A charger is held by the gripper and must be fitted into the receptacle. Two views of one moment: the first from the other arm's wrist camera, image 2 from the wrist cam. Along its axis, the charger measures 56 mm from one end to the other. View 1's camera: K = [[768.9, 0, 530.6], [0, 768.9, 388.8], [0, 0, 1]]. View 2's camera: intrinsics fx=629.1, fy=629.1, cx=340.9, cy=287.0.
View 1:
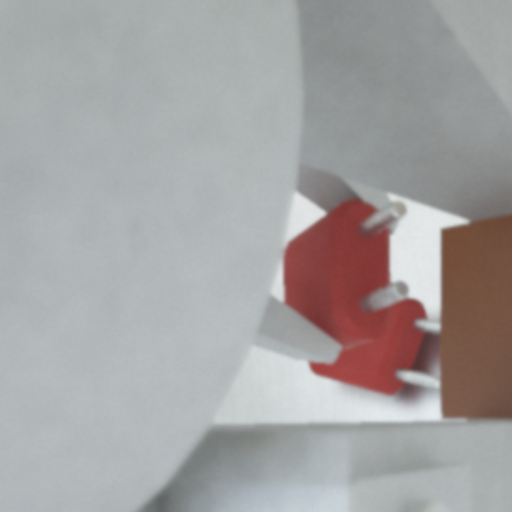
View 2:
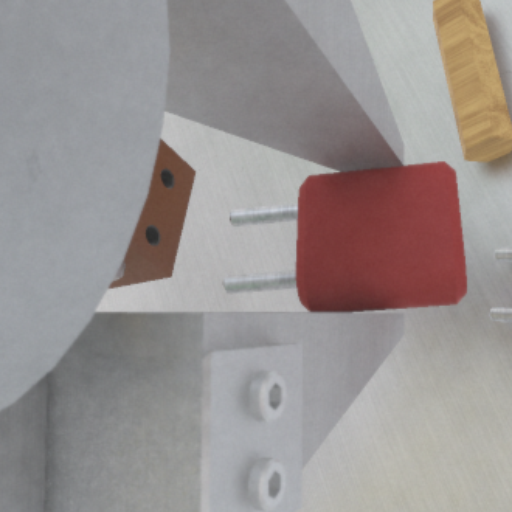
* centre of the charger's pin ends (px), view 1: [401, 248]
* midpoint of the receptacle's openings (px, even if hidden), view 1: [485, 319]
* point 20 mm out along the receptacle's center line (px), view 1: [416, 326]
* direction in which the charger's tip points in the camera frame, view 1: [0.61, -0.11, -0.79]
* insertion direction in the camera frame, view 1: [0.81, -0.02, -0.58]
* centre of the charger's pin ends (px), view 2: [228, 250]
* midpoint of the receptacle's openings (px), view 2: [160, 206]
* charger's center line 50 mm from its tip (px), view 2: [433, 232]
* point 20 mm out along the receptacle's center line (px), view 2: [219, 191]
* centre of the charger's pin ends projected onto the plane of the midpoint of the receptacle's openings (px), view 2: [148, 266]
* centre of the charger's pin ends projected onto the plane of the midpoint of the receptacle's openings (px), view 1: [488, 232]
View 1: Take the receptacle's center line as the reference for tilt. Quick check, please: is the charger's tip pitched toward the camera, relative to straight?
Yes
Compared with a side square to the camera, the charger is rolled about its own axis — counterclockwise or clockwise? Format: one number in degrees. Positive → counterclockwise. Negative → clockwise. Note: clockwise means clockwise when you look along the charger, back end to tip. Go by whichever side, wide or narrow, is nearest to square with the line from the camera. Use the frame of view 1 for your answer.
32
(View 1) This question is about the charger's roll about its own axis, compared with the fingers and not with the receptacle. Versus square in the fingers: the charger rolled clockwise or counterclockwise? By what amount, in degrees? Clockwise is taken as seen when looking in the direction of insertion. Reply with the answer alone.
clockwise, 25 degrees
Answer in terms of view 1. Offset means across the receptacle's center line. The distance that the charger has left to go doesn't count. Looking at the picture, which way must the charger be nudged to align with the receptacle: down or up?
Down
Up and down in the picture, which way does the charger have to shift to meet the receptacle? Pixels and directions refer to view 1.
Down
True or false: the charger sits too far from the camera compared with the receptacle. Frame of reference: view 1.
True
